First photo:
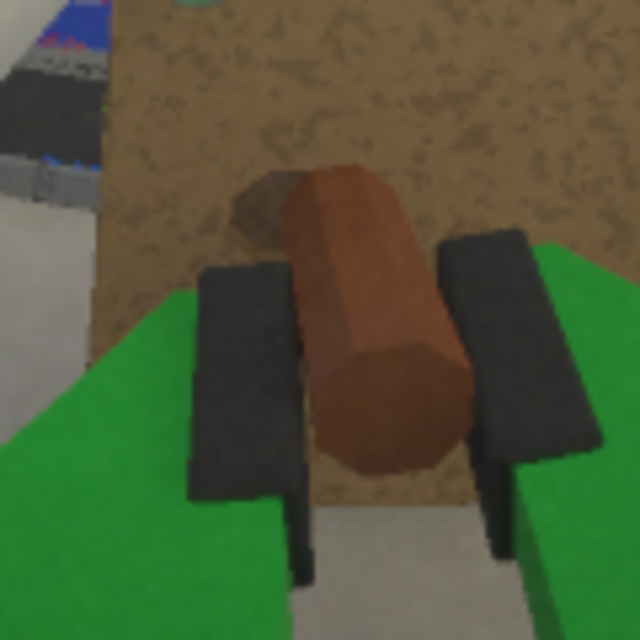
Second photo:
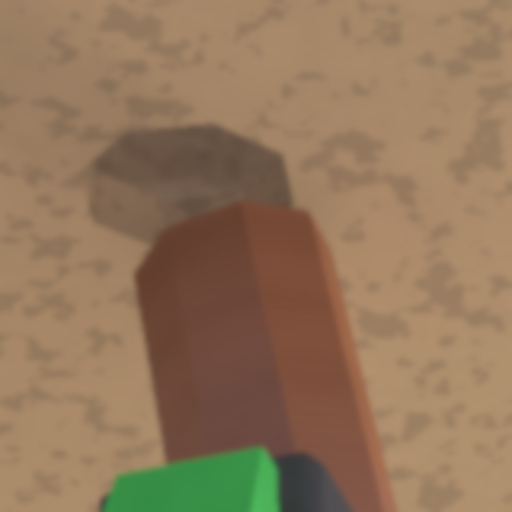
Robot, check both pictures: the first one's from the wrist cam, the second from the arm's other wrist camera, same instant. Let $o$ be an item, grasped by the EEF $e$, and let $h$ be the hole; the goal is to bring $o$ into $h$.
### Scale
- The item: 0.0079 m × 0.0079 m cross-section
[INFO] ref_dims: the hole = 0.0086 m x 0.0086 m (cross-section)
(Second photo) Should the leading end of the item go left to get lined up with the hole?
yes
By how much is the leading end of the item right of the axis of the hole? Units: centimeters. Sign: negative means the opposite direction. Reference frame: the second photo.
0.20
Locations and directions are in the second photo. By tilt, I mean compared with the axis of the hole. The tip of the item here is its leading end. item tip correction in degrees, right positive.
10
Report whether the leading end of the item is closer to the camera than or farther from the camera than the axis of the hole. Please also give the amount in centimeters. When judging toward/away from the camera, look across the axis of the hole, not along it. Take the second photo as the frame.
farther, 0.28 cm
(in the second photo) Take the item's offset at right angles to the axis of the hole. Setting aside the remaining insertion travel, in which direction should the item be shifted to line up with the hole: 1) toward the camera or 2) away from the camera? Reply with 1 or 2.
1
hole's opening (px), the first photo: (291, 221)
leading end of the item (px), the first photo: (339, 216)
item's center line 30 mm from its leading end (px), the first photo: (392, 404)
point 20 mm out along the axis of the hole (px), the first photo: (302, 379)
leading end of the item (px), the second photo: (233, 261)
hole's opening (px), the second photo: (187, 189)
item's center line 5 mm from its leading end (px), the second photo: (254, 361)
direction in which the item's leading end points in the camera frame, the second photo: [-0.22, -0.71, 0.67]
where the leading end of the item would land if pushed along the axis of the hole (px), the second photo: (233, 227)
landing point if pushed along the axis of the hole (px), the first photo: (337, 205)
